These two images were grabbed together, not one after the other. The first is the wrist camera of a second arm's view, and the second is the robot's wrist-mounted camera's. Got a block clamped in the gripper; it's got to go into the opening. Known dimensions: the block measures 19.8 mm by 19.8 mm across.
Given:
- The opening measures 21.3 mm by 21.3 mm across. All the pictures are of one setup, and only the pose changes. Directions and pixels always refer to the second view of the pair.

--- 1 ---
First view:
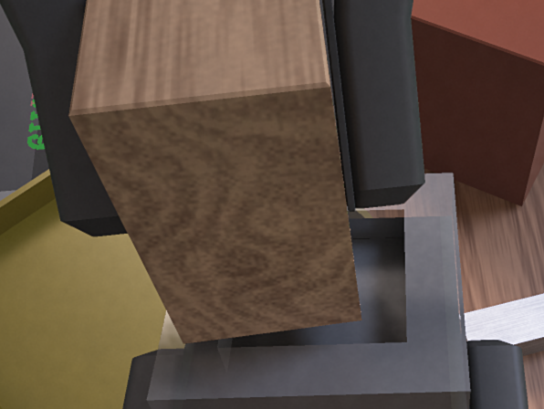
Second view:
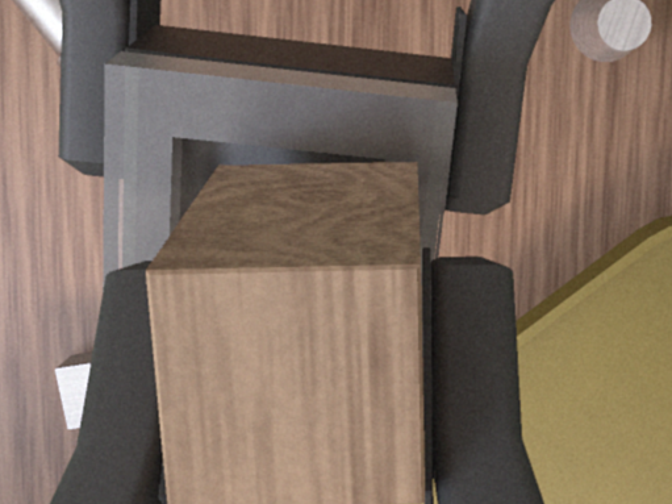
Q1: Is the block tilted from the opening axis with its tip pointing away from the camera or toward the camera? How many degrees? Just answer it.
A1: Away, 3 deg
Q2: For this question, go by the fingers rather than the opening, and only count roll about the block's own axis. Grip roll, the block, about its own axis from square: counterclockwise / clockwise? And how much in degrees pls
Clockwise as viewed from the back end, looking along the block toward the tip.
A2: 0 deg
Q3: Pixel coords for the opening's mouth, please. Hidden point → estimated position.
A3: [273, 245]
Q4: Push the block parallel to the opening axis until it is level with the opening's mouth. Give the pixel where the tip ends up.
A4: [324, 249]
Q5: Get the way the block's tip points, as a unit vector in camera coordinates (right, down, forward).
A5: [-0.07, -0.29, 0.96]
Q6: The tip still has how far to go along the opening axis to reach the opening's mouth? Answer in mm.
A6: 2.0 mm

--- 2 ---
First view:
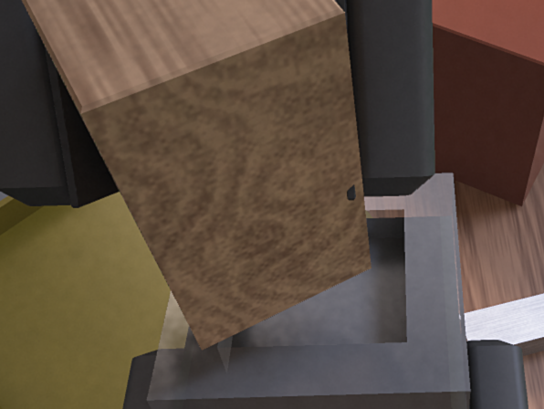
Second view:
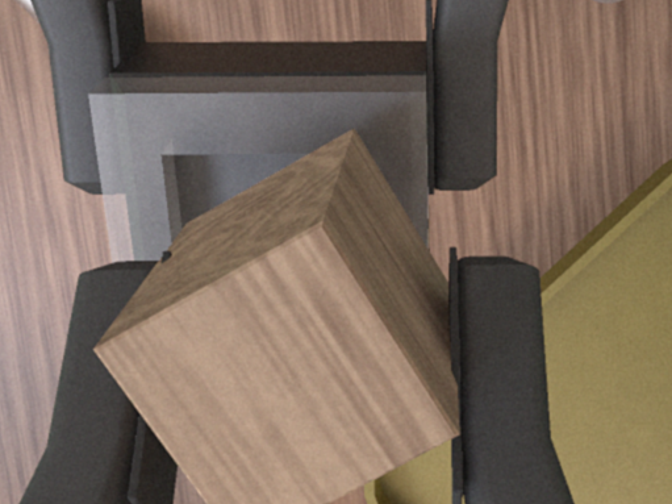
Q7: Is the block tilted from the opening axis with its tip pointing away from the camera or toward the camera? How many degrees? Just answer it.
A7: Away, 6 deg
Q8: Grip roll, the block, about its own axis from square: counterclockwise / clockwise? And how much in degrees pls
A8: Counterclockwise, 29 deg
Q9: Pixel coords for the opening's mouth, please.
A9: [269, 245]
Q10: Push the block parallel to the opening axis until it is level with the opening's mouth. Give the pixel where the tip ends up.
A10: [328, 228]
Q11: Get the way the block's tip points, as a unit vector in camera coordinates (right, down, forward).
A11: [-0.04, -0.29, 0.96]
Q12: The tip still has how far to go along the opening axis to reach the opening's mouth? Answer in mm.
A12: 7.3 mm

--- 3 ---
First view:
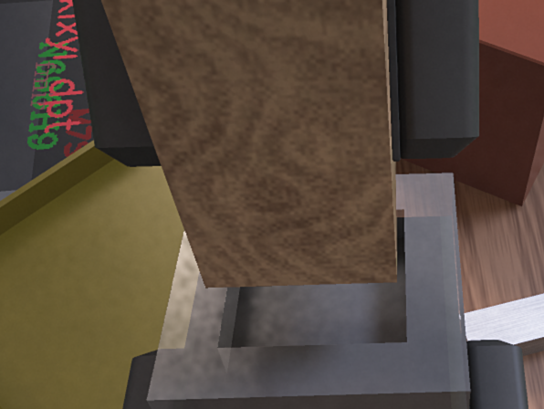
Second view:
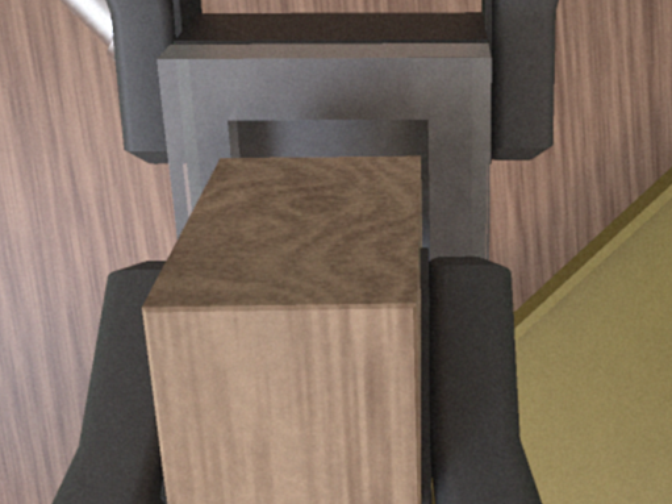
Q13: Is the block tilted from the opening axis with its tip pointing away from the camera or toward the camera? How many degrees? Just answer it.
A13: 0 deg
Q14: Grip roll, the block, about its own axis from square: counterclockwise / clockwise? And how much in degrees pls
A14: 0 deg
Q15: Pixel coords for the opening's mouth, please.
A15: [333, 212]
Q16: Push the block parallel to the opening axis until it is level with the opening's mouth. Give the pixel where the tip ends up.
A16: [333, 213]
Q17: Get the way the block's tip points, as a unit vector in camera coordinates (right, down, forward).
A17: [-0.04, -0.39, 0.92]
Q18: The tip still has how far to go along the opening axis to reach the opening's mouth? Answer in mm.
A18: 9.0 mm

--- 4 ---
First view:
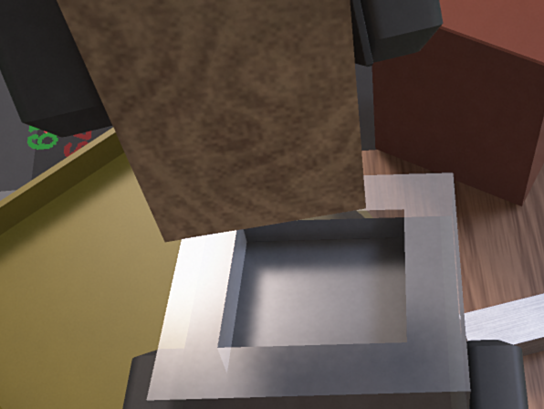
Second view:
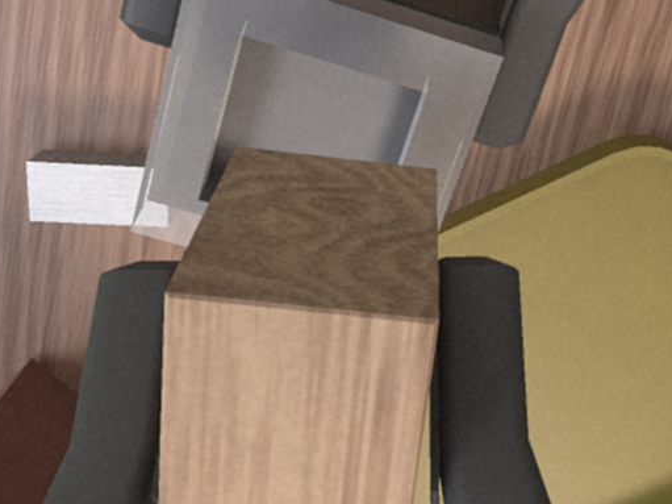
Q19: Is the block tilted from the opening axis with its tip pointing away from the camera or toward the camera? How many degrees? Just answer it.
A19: Away, 6 deg
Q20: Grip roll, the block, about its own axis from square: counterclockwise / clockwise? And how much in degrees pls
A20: Clockwise, 8 deg
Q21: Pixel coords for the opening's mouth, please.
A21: [310, 147]
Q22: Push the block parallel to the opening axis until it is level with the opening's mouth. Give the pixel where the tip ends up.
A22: [343, 175]
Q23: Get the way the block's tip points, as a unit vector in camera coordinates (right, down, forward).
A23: [-0.04, -0.39, 0.92]
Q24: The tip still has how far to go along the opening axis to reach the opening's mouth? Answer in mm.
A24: 16.6 mm

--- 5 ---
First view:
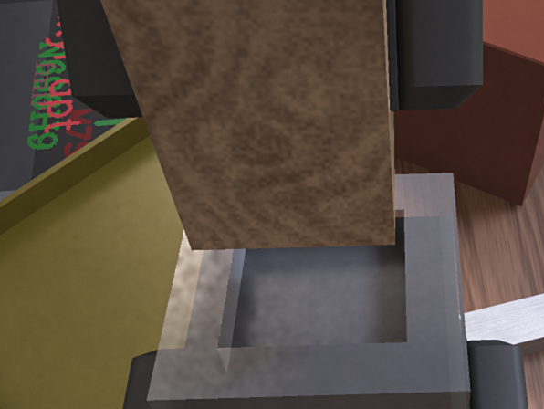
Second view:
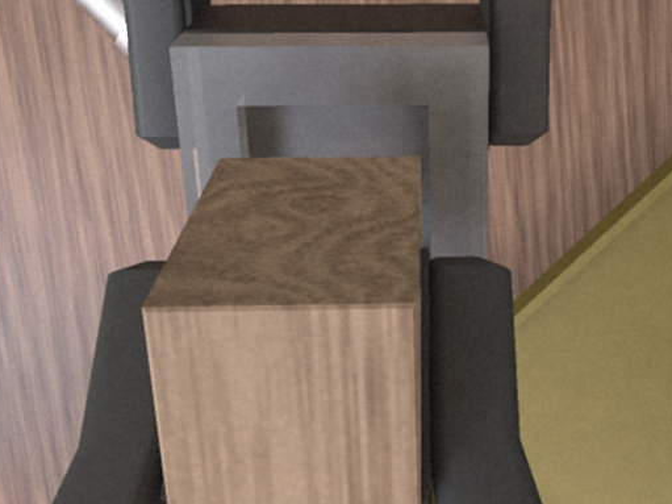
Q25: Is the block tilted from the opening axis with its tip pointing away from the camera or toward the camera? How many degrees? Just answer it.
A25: 0 deg
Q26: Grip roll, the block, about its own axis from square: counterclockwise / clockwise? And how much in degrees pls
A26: 0 deg
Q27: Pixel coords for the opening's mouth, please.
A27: [337, 194]
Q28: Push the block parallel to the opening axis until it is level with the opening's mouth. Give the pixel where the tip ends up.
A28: [337, 194]
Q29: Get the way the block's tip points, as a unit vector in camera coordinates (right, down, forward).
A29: [-0.04, -0.39, 0.92]
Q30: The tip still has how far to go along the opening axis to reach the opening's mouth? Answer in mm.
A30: 14.8 mm

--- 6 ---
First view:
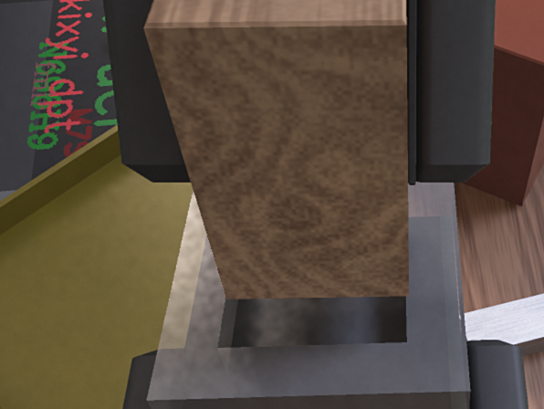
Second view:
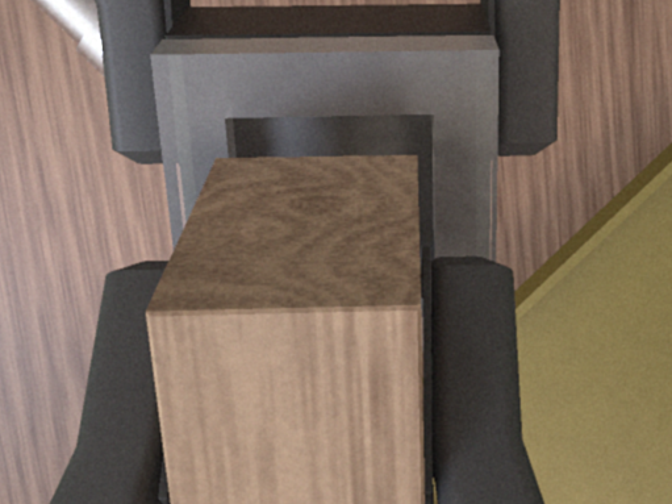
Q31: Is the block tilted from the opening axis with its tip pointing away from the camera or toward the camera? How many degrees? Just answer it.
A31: 0 deg
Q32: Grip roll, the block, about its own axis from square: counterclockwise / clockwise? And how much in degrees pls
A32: 0 deg
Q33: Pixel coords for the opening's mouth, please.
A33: [334, 211]
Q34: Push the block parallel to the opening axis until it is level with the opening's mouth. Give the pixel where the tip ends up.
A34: [324, 226]
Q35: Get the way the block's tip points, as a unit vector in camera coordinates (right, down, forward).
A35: [-0.07, -0.40, 0.91]
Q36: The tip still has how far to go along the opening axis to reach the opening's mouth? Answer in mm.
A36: 5.0 mm
